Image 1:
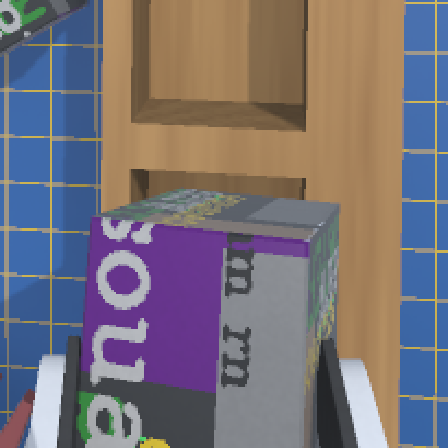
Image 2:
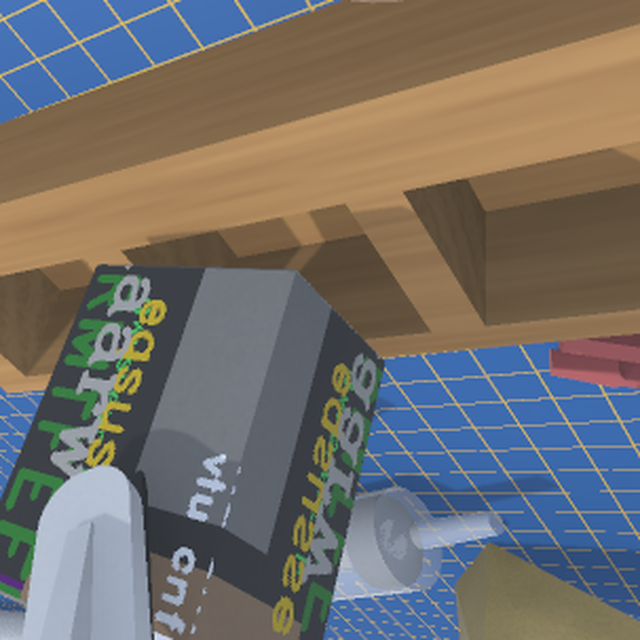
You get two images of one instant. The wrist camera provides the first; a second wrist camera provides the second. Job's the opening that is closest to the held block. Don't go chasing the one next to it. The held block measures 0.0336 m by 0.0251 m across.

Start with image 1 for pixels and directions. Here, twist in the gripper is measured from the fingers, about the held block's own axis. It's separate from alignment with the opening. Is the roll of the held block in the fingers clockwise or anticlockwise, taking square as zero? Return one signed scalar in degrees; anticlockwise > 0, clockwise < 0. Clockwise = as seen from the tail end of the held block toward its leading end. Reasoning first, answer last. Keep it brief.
Across its leading end, its midline runs from (175, 297) to (336, 319)
Square in the fingers, that would run from (175, 302) to (336, 314)
So it's rolled about 3° clockwise
So: -3
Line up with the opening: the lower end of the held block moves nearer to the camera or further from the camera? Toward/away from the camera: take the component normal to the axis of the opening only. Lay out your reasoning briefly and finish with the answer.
Image 1: leading end at (254, 308), opening at (215, 286)
Image 2: leading end at (236, 309), opening at (270, 290)
Let g be the gap along the axis, d the offset away from image 1's camera, and s the offset to the right in image 1
s ≈ 6.5 mm
In image 1 it looks 1.8 mm out along the axis: 0.38 g + 0.92 d - 0.05 s = 1.8
In image 2 it looks 3.7 mm out along the axis: 0.81 g - 0.29 d - 0.51 s = 3.7
Solving: g = 8.3 mm, d = -1.1 mm
So: Further
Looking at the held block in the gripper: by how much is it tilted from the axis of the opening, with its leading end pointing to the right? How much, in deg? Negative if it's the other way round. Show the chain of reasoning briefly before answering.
Leading end at (254, 308)
30 mm back along its center line: (214, 357)
If it were straight, that would be at (248, 413)
The difference has a component of 40.3 px to the left
At about 8.29 px/mm, that's 40.3 / 8.29 = 4.9 mm
Its tail end leans asin(4.9 / 30) = 9° that way, so its leading end points to the right
So: 9
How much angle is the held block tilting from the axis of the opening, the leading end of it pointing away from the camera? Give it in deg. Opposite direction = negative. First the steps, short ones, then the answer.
Leading end at (254, 308)
30 mm back along its center line: (214, 357)
If it were straight, that would be at (248, 413)
The difference has a component of 45.4 px nearer to the camera
At about 8.1 px/mm, that's 45.4 / 8.1 = 5.6 mm
Its tail end leans asin(5.6 / 30) = 11° that way, so its leading end points further from the camera
So: 11
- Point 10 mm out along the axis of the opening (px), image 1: (210, 313)
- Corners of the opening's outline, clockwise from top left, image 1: (130, 168), (305, 178), (302, 407), (127, 391)
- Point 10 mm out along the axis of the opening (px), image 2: (259, 346)
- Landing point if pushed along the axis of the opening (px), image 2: (246, 263)
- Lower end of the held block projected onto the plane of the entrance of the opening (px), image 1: (255, 286)
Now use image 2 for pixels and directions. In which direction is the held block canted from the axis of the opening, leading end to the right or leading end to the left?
Right
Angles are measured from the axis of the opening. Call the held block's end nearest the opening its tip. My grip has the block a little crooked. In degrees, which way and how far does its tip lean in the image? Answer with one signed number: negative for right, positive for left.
-4°
